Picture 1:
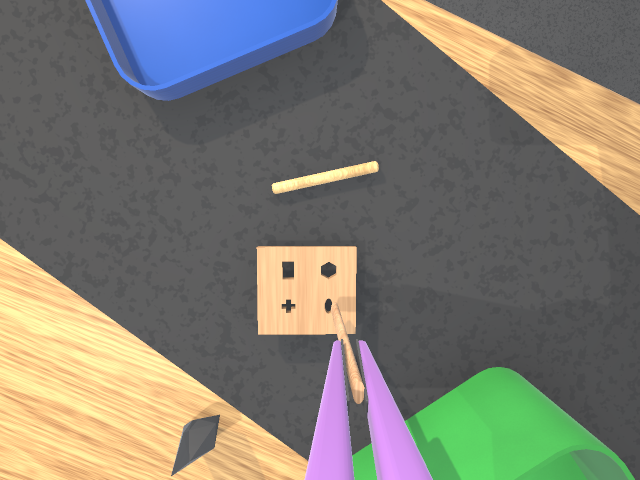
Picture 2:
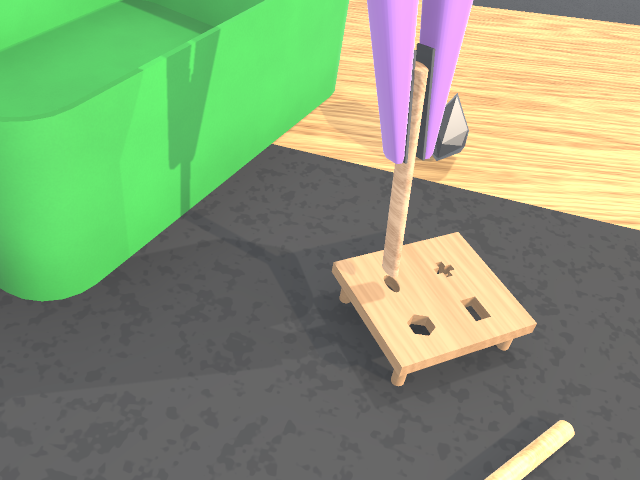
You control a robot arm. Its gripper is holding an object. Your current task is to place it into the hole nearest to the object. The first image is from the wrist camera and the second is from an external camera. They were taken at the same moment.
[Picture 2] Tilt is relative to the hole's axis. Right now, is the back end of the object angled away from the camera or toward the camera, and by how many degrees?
Away from the camera, 2 degrees
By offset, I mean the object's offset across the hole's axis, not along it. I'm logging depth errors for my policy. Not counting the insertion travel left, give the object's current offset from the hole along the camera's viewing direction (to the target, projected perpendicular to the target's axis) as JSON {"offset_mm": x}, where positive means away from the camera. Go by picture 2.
{"offset_mm": -2.6}
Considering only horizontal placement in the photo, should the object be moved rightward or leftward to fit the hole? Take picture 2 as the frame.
It should be moved rightward.
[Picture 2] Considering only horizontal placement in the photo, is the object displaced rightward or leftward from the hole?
It's displaced leftward.
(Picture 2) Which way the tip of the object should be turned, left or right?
It should be turned to the left.
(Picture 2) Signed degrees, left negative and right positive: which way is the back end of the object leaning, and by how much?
-6°
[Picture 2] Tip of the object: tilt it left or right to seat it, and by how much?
Left by 6°
